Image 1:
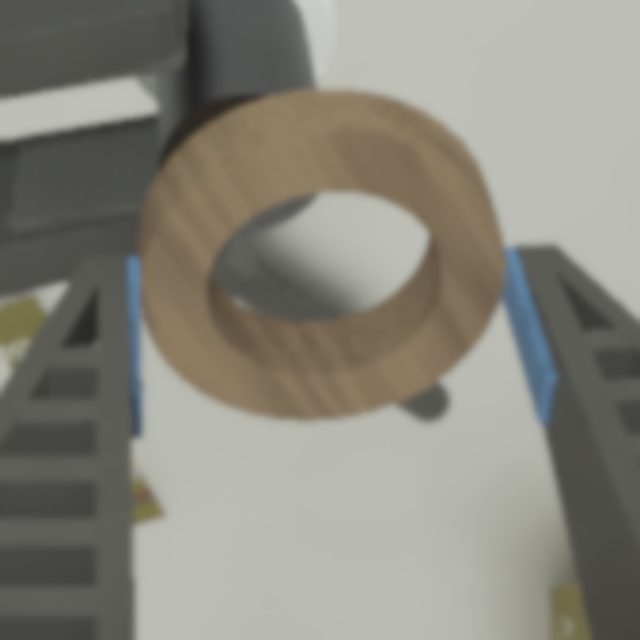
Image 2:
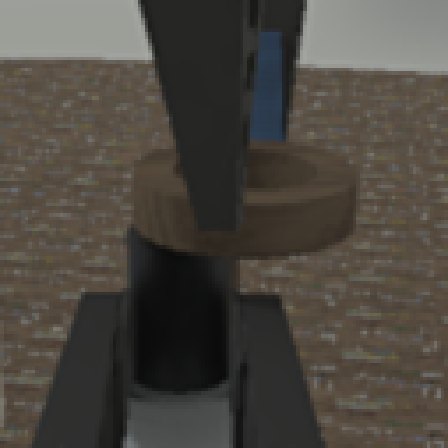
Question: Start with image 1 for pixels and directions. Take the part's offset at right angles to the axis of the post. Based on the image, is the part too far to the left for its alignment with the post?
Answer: No
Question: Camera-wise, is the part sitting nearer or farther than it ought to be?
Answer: farther
